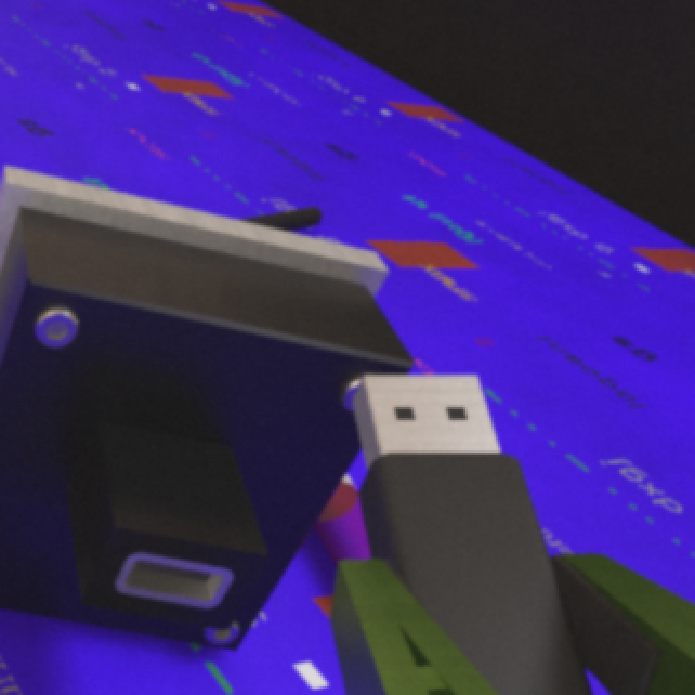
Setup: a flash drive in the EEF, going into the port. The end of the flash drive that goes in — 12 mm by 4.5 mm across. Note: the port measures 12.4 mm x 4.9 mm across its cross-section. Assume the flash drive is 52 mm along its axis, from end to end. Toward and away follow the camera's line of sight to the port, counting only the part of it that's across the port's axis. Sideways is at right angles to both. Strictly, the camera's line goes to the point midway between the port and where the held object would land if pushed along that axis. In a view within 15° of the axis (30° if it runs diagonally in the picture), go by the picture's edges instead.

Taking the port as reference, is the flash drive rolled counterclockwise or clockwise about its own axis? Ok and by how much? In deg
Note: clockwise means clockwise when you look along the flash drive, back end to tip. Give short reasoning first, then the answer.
Across its tip, its midline runs from (357, 388) to (470, 388)
Matched to the port, that would run from (363, 377) to (462, 398)
So it's rolled about 16° counterclockwise
So: 16 degrees counterclockwise
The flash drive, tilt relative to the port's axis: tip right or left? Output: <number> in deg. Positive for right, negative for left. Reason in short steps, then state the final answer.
Tip at (413, 388)
30 mm back along its center line: (474, 624)
If it were straight, that would be at (526, 570)
The difference has a component of 60.7 px left
At about 12.18 px/mm, that's 60.7 / 12.18 = 5.0 mm
Its back end leans asin(5.0 / 30) = 10° that way, so its tip points right
So: 10
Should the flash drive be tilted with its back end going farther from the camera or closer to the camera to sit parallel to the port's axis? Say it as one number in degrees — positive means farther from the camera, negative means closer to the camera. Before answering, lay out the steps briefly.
Tip at (413, 388)
30 mm back along its center line: (474, 624)
If it were straight, that would be at (526, 570)
The difference has a component of 45.8 px farther from the camera
At about 7.27 px/mm, that's 45.8 / 7.27 = 6.3 mm
Its back end leans asin(6.3 / 30) = 12° that way, so its tip points closer to the camera
So: -12
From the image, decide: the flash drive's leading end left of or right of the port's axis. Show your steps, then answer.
Tip at (413, 388), port at (173, 580)
Gap along the axis ≈ 2.7 mm
Pushed straight in, it lands at (405, 375)
Its miss has a component of 288.5 px right
Scale that way ≈ 8.66 px/mm
Offset = 288.5 / 8.66 = 33.3 mm
So: Right
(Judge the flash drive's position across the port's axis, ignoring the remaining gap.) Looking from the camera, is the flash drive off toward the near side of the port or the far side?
Near side
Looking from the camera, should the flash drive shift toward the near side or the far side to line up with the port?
Far side
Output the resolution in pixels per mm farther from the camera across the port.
5.6
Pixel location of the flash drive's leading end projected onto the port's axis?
(177, 594)
